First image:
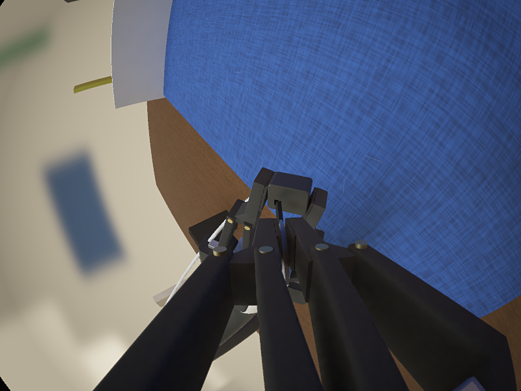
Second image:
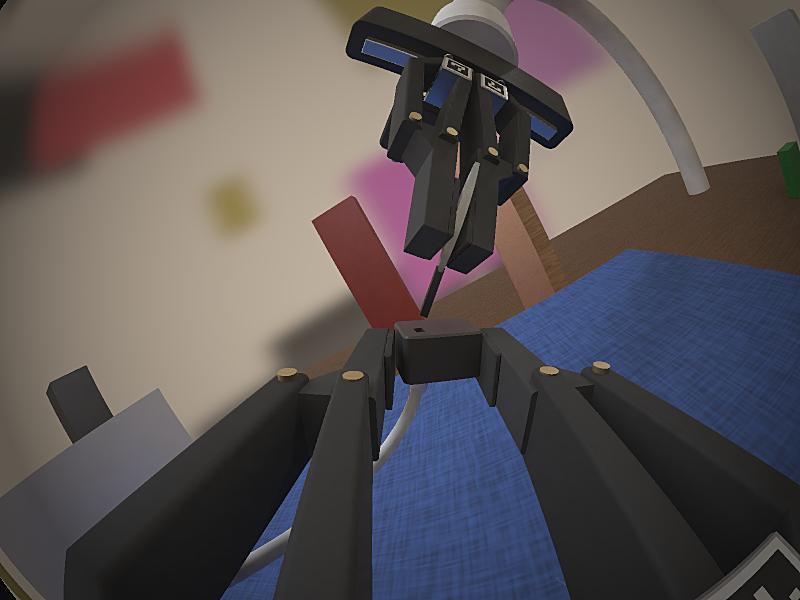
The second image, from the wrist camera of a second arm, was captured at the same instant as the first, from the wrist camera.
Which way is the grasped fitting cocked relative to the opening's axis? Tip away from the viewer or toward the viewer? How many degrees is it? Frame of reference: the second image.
toward, 3°

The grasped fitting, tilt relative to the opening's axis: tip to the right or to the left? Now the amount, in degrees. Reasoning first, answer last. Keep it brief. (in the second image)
Tip at (423, 315)
50 mm back along its center line: (472, 177)
If it were straight, that would be at (422, 165)
The difference has a component of 50.1 px to the right
At about 2.98 px/mm, that's 50.1 / 2.98 = 16.8 mm
Its tail end leans asin(16.8 / 50) = 20° that way, so its tip points to the left
=> left, 20°

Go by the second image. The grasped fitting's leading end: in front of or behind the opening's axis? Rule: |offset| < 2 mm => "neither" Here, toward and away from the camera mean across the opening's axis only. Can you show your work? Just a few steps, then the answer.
The second image: tip at (423, 315), opening at (419, 330)
The first image: tip at (278, 203), opening at (276, 202)
Let g be the gap along the axis, d the offset away from the second image's camera, and s the offset to the right in the second image
s ≈ 1.3 mm
In the second image it looks 4.9 mm out along the axis: 0.96 g + 0.27 d = 4.9
In the first image it looks 0.0 mm out along the axis: 0.69 g - 0.72 d - 0.01 s = 0.0
Solving: g = 4.0 mm, d = 3.8 mm
=> behind
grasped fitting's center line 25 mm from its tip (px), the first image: (281, 235)
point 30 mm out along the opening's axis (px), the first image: (261, 236)
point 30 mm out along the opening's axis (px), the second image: (419, 237)
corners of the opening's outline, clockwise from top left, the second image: (413, 328), (421, 327), (425, 331), (416, 332)
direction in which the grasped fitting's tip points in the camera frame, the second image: [-0.33, 0.94, 0.11]
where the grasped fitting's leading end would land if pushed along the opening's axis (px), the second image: (423, 327)
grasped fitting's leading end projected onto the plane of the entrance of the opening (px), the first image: (279, 199)
